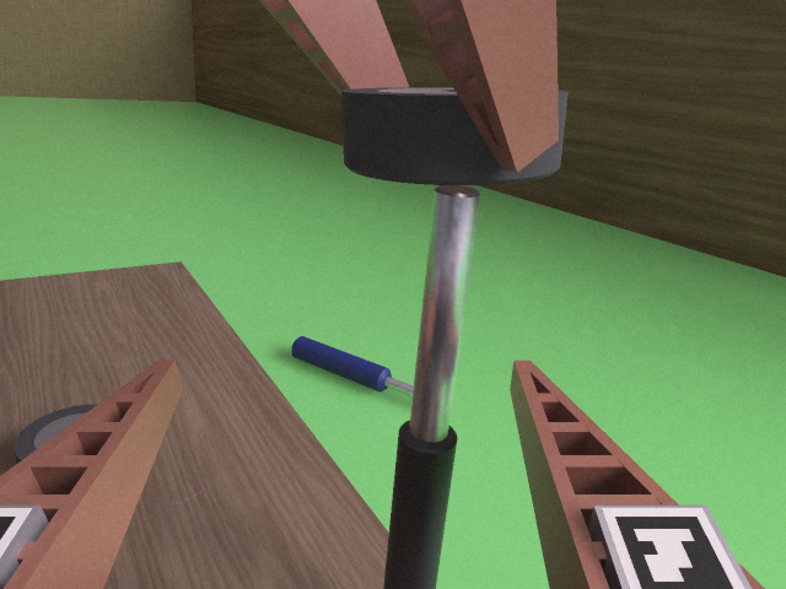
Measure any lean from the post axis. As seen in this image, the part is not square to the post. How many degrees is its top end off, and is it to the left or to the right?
4.6 degrees, to the left

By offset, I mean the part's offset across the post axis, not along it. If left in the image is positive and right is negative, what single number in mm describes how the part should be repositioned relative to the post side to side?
-2 mm

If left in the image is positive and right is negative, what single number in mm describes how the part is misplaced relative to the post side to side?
+2 mm
